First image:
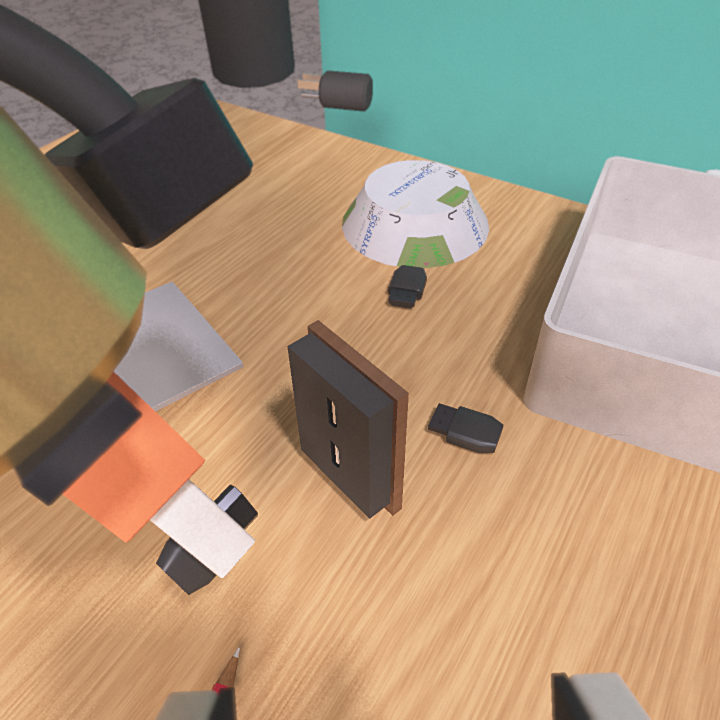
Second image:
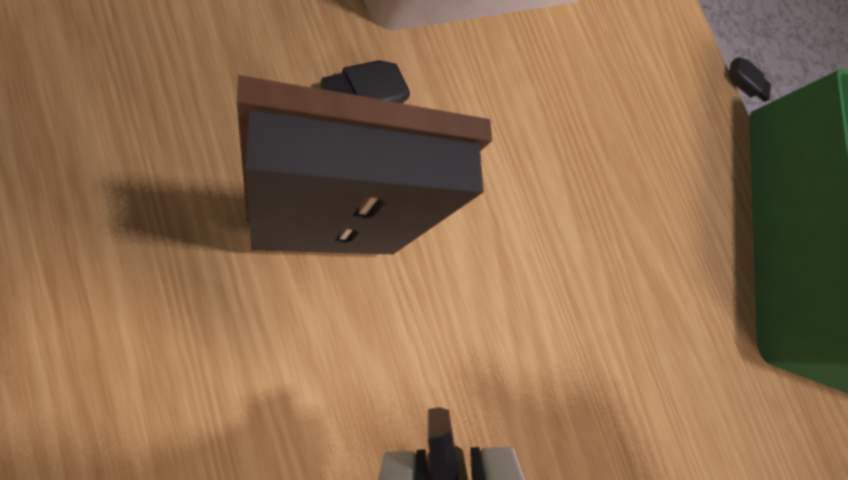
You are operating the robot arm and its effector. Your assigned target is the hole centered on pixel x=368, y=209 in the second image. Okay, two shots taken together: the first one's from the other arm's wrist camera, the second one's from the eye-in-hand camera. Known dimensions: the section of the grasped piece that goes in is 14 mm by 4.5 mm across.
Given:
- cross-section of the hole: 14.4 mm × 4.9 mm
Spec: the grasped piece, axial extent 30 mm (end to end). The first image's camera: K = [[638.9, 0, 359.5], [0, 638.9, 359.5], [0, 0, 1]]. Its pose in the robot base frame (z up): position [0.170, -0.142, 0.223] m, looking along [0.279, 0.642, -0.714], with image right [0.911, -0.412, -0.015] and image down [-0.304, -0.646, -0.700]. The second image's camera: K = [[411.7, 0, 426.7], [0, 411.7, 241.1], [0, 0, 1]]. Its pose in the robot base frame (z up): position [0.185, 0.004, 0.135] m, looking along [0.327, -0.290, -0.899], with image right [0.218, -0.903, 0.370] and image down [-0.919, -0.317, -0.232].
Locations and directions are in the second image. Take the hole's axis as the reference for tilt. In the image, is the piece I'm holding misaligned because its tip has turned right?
No
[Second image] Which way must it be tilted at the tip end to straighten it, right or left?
right
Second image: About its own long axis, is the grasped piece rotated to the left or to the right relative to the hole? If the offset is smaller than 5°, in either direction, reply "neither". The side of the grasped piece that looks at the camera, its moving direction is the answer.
Left
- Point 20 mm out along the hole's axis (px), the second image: (369, 303)
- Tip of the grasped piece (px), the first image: (246, 500)
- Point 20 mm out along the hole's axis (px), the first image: (285, 445)
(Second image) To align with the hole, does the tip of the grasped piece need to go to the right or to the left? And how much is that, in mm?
12.8 mm left
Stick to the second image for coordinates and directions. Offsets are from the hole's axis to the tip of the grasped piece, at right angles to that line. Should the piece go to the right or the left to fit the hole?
It should go to the left.
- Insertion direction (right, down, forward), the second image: [-0.05, -0.97, 0.23]
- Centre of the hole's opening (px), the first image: (332, 414)
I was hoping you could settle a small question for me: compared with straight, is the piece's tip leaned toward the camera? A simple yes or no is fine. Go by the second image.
Yes
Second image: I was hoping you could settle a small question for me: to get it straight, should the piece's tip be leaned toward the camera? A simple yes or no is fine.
No
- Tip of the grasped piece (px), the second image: (438, 420)
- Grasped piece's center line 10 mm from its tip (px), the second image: (446, 472)
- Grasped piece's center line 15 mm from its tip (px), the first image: (210, 539)
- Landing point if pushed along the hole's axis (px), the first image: (354, 426)
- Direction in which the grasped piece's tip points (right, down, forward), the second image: [-0.15, -0.99, 0.03]
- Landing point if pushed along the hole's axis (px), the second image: (428, 207)
